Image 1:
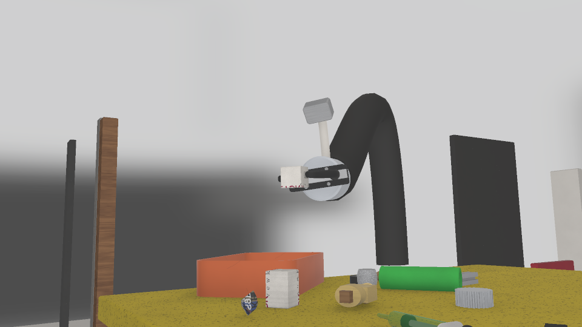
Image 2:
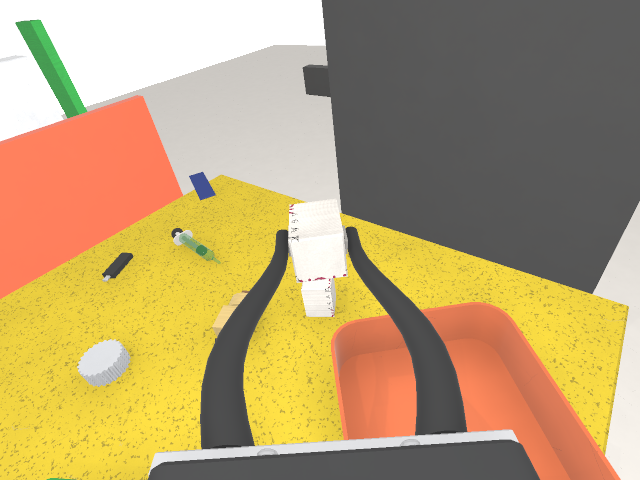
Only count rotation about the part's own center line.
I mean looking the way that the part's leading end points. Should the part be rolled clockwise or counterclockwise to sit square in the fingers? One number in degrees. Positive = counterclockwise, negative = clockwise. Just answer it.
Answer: -6
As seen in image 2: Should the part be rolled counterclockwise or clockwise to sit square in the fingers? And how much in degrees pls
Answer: 6 degrees clockwise
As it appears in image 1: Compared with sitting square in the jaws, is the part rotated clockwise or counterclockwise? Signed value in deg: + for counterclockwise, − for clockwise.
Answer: -6
